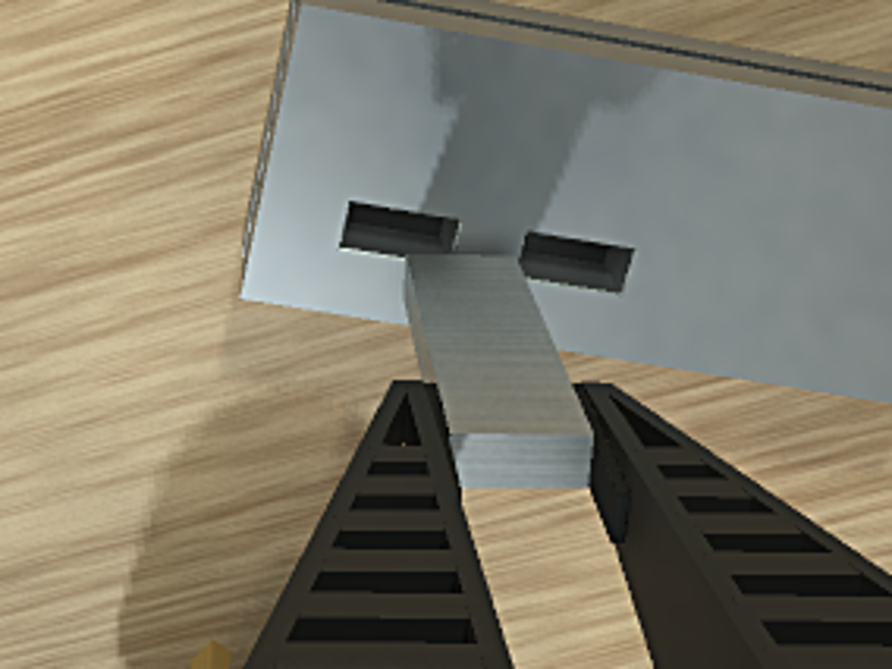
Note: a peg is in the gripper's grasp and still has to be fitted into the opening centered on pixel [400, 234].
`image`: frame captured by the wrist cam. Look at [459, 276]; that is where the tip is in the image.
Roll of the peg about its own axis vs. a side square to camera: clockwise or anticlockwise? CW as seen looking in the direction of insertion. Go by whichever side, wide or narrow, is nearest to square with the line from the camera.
clockwise
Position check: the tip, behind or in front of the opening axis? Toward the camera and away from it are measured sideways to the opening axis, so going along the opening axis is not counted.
behind
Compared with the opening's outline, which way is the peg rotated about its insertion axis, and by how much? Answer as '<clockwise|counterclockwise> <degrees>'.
counterclockwise 9.8
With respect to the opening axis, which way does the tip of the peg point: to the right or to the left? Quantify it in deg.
0.0°
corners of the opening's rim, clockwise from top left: [350, 202], [460, 221], [448, 266], [340, 248]
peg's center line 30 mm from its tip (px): [513, 444]
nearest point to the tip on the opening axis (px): [401, 239]
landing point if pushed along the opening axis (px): [457, 271]
